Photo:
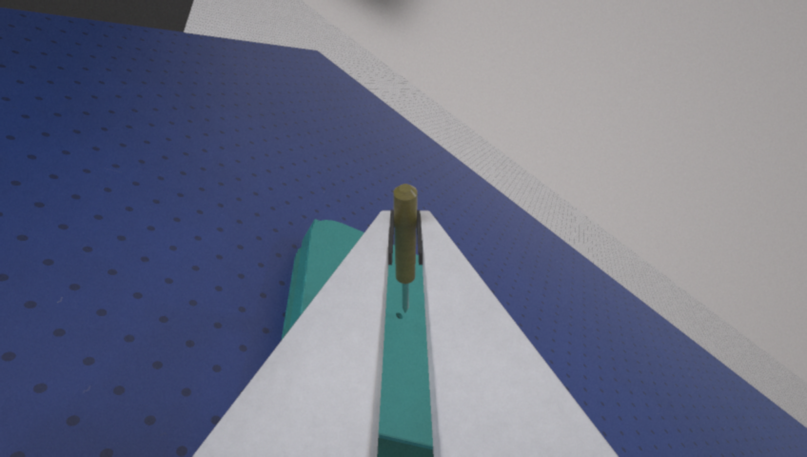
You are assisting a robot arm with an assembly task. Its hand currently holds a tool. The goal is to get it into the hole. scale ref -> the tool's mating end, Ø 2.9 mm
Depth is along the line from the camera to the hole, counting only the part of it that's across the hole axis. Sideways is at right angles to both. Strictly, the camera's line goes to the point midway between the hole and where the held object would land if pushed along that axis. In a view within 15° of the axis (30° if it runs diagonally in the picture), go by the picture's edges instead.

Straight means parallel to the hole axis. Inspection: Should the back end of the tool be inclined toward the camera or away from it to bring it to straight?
The back end should be inclined 27.8° away from the camera.
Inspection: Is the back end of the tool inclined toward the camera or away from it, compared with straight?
The back end is inclined 27.8° toward the camera.
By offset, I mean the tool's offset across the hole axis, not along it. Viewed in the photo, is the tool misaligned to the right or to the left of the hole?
Right
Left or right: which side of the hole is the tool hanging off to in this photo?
right
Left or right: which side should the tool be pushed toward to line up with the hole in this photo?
left
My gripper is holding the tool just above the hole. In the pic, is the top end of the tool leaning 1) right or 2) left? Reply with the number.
2
